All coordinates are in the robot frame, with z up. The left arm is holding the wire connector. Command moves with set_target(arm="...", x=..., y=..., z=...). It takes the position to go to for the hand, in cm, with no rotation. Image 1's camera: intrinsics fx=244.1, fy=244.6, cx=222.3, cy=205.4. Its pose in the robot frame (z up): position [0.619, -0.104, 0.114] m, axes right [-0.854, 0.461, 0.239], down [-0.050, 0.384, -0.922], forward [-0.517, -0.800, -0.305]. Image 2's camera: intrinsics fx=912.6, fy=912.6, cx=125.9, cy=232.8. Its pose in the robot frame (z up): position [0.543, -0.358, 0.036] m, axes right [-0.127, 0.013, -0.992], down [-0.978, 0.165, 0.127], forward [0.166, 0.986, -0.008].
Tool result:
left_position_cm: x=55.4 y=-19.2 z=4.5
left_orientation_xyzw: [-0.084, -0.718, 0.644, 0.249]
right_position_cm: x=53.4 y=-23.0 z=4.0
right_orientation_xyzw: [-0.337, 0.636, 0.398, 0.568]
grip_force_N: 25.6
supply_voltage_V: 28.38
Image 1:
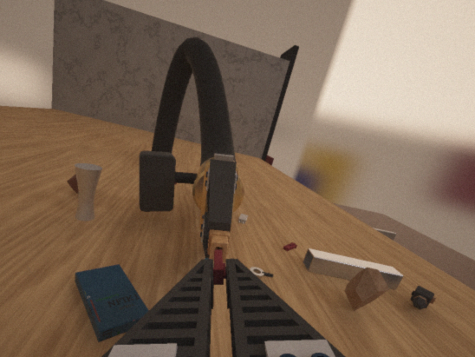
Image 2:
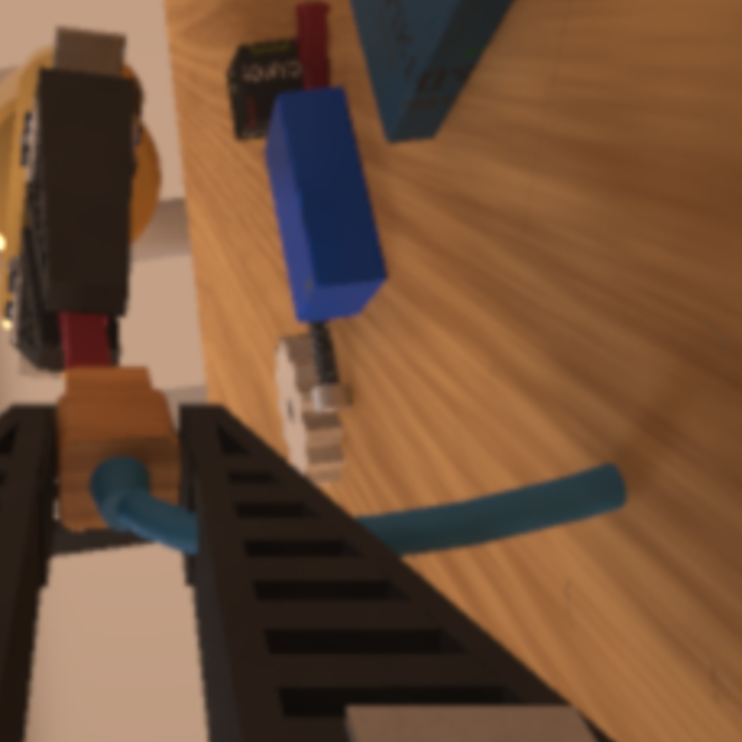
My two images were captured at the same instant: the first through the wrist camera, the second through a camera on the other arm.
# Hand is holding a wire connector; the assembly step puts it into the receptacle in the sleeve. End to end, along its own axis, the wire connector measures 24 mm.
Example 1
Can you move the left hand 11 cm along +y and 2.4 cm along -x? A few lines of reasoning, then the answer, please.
Now at x=55.4 y=-19.2 z=4.5
Move by x=-2.4 y=11.0 z=0.0
x: 55.4 - 2.4 = 53.0
y: -19.2 + 11.0 = -8.2
z: 4.5 + 0.0 = 4.5
Answer: set_target(arm="left", x=53.0, y=-8.2, z=4.5)
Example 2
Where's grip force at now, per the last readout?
25.6 N
